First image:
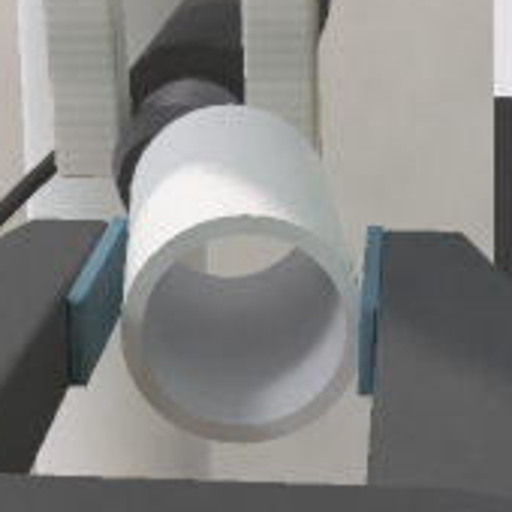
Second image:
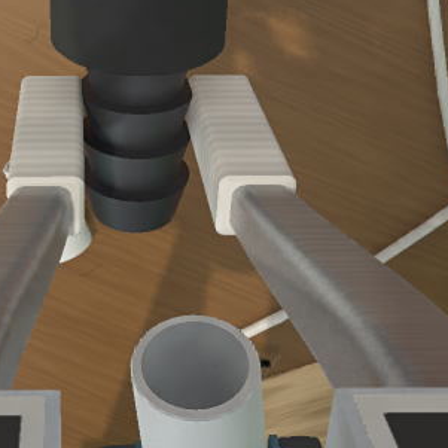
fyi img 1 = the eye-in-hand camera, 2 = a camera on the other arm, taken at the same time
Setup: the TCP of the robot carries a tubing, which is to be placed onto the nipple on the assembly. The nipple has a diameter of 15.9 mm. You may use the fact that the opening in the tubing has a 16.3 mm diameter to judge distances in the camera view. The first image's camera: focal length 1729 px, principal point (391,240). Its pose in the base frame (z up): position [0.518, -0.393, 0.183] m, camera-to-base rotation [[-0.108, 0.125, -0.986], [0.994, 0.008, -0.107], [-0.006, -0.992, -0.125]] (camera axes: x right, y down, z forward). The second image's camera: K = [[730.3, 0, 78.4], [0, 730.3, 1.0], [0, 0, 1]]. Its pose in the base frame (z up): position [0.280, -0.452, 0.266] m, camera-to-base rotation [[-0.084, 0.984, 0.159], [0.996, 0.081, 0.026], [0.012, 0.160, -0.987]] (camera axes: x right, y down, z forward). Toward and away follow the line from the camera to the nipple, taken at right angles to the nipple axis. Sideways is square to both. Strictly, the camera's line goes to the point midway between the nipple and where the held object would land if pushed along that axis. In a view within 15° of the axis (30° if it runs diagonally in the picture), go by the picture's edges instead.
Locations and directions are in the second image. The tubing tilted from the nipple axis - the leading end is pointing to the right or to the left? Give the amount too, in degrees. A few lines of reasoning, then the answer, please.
Leading end at (194,362)
10 mm back along its center line: (199,410)
If it were straight, that would be at (191,412)
The difference has a component of 8.5 px to the right
At about 6.51 px/mm, that's 8.5 / 6.51 = 1.3 mm
Its back end leans asin(1.3 / 10) = 7° that way, so its leading end points to the left
So: Left, 7°
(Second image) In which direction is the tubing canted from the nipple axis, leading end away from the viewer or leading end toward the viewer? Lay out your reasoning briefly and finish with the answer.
Leading end at (194,362)
10 mm back along its center line: (199,410)
If it were straight, that would be at (191,412)
The difference has a component of 2.0 px away from the viewer
At about 5.48 px/mm, that's 2.0 / 5.48 = 0.4 mm
Its back end leans asin(0.4 / 10) = 2° that way, so its leading end points toward the viewer
So: Toward
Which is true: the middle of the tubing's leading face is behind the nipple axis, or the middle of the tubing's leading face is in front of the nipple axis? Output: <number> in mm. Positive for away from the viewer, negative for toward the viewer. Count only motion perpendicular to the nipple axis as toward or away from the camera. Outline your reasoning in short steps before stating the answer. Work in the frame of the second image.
The second image: leading end at (194,362), nipple at (133,206)
The first image: leading end at (230,199), nipple at (172,184)
Let g be the gap along the axis, d the offset away from the second image's camera, and s the offset to the right in the second image
s ≈ 10.0 mm
In the second image it looks 22.4 mm out along the axis: 0.82 g - 0.57 d + 0.03 s = 22.4
In the first image it looks -1.2 mm out along the axis: 0.3 g + 0.76 d - 0.57 s = -1.2
Solving: g = 24.4 mm, d = -3.7 mm
So: -3.7
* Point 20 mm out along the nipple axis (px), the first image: (145,237)
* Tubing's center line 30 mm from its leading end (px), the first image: (241,305)
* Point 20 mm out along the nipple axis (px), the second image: (130,315)
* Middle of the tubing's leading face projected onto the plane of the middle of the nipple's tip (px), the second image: (202,227)
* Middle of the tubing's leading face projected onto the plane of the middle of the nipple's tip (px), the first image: (252,139)
